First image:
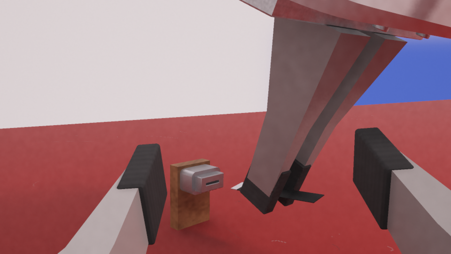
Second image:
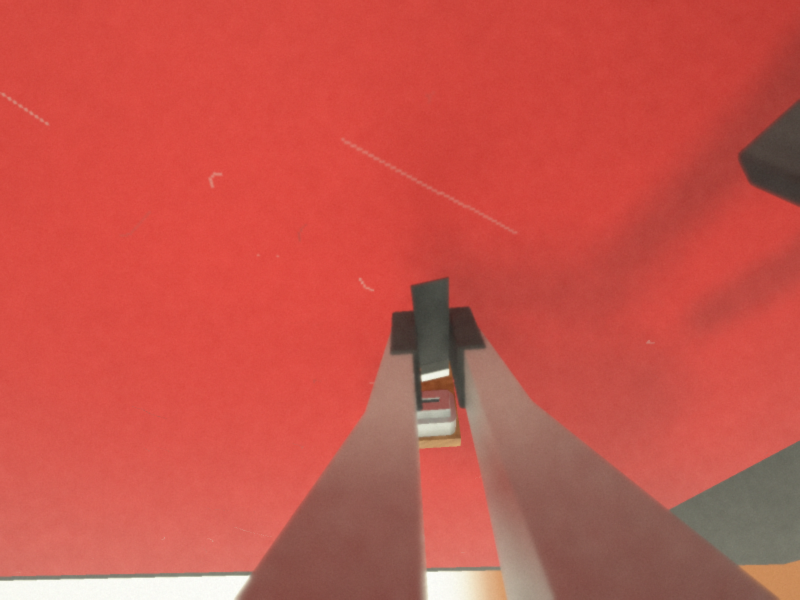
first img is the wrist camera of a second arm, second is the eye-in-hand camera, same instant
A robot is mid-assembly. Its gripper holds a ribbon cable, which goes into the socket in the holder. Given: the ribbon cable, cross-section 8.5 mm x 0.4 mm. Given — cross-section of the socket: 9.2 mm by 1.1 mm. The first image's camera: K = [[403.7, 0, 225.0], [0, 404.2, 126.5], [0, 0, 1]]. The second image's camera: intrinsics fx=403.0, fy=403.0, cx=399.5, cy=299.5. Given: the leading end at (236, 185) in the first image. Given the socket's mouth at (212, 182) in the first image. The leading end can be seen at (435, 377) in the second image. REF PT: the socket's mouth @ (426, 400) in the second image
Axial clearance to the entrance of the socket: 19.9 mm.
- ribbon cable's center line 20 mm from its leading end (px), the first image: (269, 190)
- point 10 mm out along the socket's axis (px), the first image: (226, 186)
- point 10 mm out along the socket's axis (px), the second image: (425, 385)
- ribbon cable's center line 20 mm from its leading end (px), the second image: (433, 343)
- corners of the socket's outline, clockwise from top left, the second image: (412, 400), (439, 398), (439, 401), (413, 403)
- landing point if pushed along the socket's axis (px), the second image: (435, 409)
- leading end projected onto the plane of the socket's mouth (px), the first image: (208, 177)

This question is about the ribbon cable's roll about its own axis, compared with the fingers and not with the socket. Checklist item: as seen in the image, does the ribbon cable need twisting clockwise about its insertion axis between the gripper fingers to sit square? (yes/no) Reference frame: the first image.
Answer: Yes

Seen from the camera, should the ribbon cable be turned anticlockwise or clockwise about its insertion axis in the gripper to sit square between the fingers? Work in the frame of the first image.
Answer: Clockwise

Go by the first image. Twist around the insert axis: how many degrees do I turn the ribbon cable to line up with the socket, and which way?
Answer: 9°, clockwise

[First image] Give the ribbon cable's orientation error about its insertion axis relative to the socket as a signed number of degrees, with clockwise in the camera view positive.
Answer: -9°

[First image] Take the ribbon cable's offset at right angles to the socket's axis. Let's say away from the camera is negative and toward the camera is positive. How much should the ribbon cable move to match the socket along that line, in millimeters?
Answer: -4.1 mm

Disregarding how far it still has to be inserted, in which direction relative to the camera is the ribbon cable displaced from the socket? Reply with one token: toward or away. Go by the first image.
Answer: toward

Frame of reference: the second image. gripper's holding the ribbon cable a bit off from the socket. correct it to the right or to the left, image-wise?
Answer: to the left
